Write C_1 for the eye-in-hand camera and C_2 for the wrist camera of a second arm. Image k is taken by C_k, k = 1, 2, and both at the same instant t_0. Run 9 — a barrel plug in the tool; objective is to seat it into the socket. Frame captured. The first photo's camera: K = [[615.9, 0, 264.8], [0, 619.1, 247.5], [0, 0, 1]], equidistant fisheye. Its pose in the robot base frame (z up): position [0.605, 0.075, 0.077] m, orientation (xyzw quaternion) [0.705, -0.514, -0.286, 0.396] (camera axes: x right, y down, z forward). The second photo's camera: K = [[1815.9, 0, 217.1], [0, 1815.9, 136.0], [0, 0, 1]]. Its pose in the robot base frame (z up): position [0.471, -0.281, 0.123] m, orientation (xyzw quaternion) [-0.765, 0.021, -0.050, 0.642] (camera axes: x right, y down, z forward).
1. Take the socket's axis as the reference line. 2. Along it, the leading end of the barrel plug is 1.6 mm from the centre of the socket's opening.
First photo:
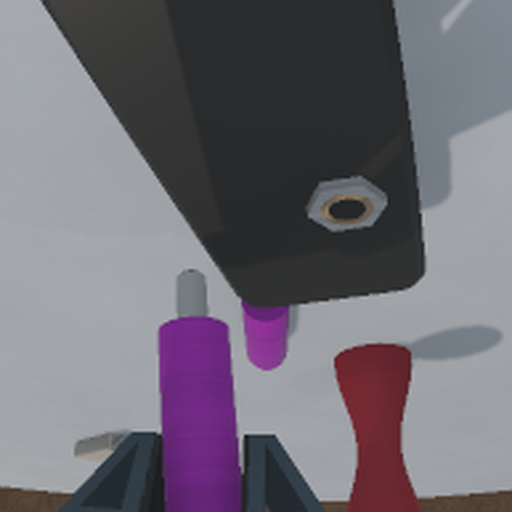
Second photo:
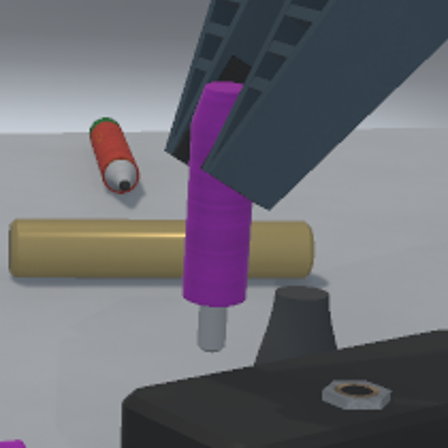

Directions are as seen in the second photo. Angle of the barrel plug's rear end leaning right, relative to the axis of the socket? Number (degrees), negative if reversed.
1
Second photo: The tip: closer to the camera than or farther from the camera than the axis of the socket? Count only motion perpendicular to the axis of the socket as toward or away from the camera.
Farther
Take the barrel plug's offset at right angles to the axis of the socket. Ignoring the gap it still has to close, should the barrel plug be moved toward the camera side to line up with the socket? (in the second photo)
Yes
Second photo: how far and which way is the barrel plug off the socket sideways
28.0 mm left
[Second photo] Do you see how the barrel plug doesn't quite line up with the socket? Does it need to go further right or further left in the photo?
It needs to go further right.
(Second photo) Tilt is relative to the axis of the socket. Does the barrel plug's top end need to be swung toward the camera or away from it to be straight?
The top end needs to be swung away from the camera.
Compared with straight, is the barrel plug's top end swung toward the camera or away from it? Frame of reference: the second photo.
The top end is swung toward the camera.
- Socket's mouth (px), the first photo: [347, 209]
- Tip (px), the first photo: [190, 274]
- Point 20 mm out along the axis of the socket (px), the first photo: [357, 325]
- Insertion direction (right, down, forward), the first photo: [0.00, -0.85, 0.52]
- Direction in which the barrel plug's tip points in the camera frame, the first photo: [-0.10, -0.86, 0.49]
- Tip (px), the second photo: [210, 348]
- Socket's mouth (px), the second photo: [356, 390]
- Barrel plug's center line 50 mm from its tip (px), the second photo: [226, 99]
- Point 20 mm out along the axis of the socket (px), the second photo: [363, 285]
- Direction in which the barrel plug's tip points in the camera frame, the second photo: [-0.06, 0.96, 0.27]
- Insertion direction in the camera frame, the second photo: [-0.05, 0.98, 0.17]
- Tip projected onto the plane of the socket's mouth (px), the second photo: [210, 356]
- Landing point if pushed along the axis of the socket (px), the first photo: [191, 267]
